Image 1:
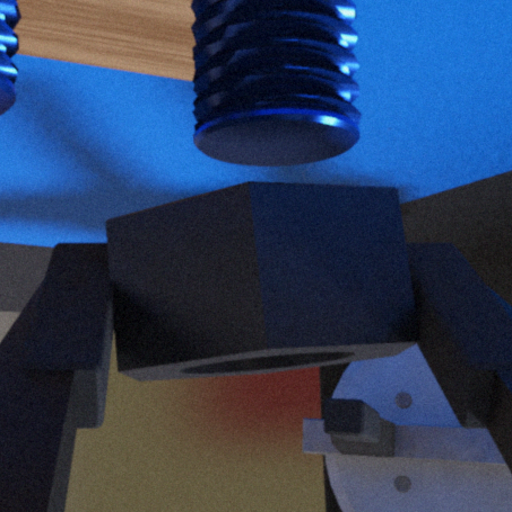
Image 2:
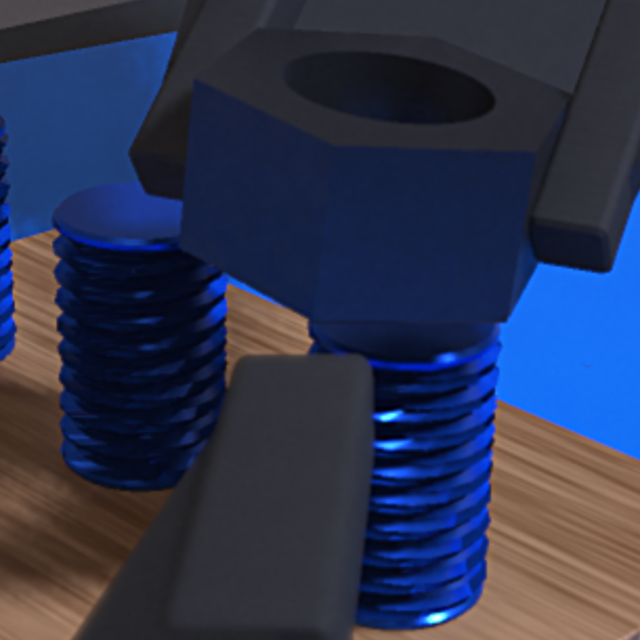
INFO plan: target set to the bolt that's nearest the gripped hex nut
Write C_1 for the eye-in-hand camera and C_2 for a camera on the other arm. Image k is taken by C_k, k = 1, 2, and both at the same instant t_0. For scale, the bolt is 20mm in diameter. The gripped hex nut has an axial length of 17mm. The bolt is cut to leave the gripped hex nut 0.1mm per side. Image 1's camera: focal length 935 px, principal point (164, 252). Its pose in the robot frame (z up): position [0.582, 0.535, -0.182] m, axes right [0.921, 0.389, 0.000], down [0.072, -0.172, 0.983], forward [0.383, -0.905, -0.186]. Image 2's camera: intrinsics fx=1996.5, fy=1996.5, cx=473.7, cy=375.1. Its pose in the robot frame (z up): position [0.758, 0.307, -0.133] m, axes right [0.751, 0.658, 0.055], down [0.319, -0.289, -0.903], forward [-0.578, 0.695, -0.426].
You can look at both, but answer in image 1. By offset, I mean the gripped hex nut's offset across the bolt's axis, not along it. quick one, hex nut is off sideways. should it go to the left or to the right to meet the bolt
to the right
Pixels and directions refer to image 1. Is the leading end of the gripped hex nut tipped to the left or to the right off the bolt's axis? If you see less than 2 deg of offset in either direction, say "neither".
Left
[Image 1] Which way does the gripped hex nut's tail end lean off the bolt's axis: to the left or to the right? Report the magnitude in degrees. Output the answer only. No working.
Right, 5 deg
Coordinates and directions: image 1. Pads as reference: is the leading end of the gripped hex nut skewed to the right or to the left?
Left
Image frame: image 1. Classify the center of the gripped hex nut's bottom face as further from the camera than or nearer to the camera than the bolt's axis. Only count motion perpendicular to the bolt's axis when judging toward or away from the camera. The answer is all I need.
Further
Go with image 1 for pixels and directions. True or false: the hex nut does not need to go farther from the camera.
True
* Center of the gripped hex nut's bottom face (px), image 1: (250, 221)
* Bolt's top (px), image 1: (276, 145)
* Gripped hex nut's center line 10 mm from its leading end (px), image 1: (259, 303)
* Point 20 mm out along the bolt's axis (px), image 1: (280, 315)
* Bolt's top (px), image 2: (405, 319)
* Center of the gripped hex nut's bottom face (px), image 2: (367, 252)
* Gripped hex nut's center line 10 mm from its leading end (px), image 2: (380, 156)
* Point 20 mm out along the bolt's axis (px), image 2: (414, 128)
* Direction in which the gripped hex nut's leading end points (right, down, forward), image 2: [-0.15, 0.89, 0.44]
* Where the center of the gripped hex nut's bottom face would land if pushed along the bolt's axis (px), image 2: (364, 329)
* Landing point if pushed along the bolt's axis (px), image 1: (249, 155)
